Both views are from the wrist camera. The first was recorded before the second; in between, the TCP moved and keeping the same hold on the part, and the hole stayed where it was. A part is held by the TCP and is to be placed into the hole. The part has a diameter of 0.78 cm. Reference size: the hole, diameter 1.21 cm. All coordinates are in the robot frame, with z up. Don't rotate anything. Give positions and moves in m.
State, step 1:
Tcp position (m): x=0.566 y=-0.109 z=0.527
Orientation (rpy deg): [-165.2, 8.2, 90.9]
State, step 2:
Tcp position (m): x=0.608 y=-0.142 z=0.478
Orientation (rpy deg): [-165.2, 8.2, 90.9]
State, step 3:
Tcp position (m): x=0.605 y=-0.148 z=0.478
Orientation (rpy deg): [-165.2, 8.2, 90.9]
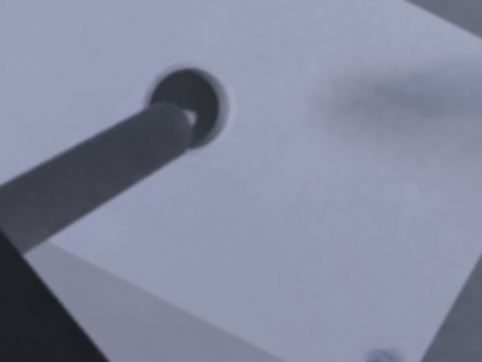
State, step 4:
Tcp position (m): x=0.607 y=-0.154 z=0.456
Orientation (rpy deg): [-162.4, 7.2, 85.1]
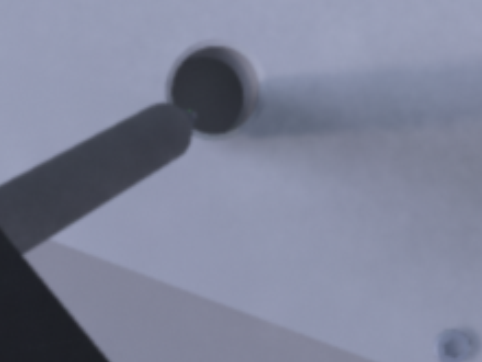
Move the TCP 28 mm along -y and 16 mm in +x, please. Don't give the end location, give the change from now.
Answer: x=0.016 y=-0.028 z=0.000

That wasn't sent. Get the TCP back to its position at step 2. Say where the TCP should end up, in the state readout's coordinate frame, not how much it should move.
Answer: x=0.608 y=-0.142 z=0.478

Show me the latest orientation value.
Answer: [-162.4, 7.2, 85.1]
